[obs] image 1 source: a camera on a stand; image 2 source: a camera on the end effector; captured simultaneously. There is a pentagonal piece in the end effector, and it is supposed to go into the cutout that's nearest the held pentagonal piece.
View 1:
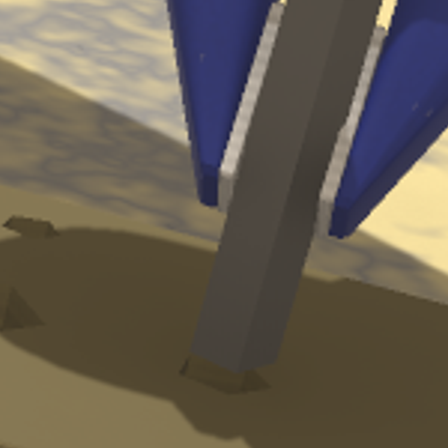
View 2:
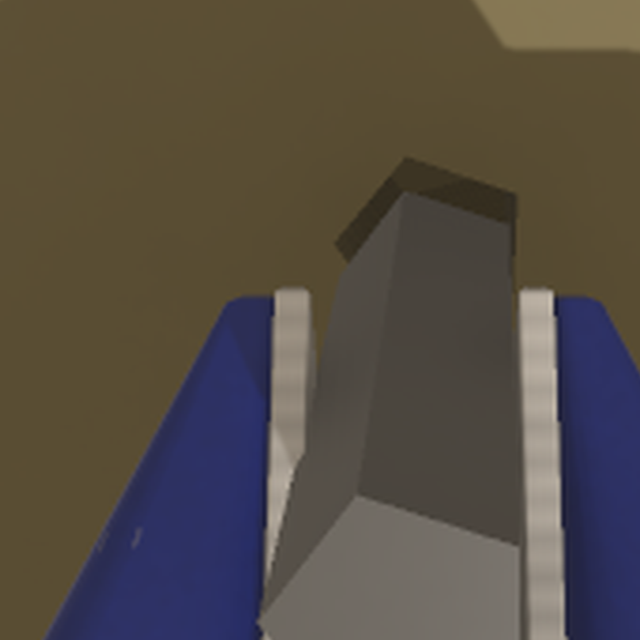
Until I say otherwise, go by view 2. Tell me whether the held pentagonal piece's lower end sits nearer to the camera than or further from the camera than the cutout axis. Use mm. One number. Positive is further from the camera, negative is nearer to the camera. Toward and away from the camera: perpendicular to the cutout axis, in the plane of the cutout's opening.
1
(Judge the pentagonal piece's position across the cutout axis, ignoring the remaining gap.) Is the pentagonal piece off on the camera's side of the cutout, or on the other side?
the other side
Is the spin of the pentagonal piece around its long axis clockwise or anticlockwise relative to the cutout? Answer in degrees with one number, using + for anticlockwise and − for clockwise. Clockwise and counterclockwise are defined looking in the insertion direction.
2
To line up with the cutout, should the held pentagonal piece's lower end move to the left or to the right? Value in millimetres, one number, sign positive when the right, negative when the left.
0
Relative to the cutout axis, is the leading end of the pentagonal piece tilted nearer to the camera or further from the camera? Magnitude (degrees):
7° further
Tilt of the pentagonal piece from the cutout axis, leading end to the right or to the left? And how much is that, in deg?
1° right
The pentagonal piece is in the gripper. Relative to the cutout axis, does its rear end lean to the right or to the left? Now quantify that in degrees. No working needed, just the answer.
1° left
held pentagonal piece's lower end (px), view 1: (231, 350)
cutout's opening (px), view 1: (223, 374)
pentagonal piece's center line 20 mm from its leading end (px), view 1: (277, 186)
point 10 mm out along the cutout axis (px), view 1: (245, 290)
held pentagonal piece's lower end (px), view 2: (432, 277)
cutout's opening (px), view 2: (433, 247)
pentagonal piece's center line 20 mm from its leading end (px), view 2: (421, 400)
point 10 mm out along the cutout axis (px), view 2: (433, 321)
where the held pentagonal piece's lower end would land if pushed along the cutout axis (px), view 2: (433, 258)
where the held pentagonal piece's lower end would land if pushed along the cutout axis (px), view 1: (225, 372)
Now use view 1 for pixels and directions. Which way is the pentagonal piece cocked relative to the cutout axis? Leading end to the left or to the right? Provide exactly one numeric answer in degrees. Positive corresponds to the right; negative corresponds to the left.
-1
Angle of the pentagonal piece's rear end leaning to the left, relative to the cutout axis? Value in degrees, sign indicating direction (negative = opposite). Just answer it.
-1
